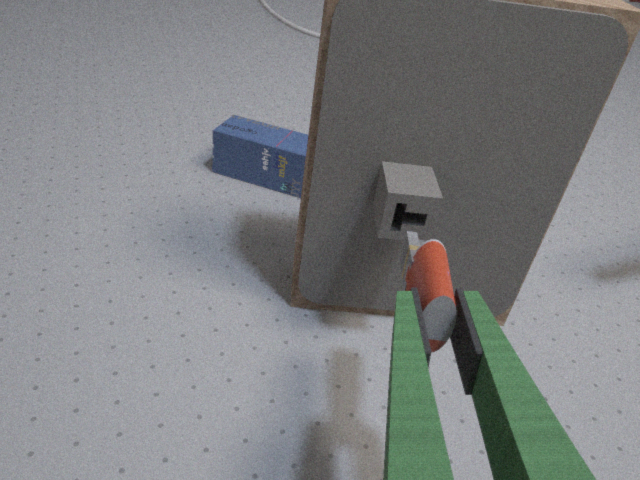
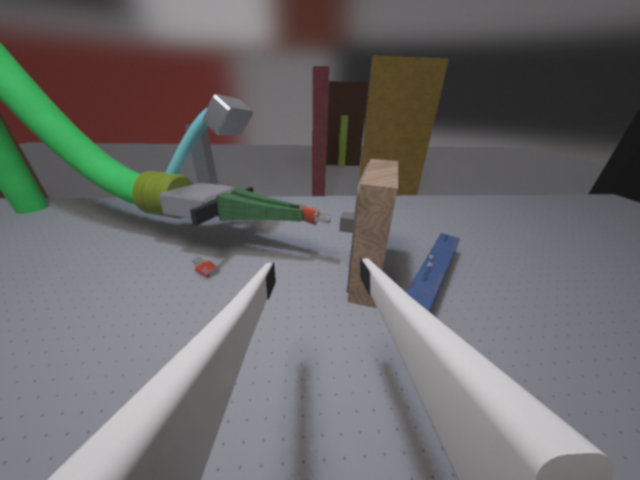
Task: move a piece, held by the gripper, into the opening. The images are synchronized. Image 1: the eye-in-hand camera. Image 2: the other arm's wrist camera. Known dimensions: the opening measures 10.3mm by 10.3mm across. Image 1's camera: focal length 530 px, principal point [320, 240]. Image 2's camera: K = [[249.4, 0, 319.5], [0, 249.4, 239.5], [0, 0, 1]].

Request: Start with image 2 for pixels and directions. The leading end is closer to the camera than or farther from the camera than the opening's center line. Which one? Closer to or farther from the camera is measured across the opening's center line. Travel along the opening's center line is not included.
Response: closer
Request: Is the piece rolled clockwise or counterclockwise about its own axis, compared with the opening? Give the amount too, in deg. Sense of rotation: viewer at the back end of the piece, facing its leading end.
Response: 0 degrees
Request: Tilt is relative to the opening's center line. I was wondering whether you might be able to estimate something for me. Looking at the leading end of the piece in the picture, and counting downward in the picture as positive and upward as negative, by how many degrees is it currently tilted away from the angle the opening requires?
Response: +7°
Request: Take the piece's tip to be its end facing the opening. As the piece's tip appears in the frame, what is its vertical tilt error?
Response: Tip tilted down
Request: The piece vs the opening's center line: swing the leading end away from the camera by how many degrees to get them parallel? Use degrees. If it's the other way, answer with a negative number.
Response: 1
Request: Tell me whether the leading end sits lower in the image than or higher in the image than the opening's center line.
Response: lower
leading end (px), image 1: [419, 244]
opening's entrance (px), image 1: [409, 218]
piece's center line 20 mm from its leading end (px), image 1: [427, 284]
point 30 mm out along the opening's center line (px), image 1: [425, 282]
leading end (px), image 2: [329, 220]
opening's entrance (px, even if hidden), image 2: [341, 221]
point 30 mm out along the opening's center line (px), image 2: [315, 217]
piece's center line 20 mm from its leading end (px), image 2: [313, 216]
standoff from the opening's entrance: 12.5 mm
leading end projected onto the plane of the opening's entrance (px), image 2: [340, 222]
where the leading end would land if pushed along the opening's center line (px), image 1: [413, 220]
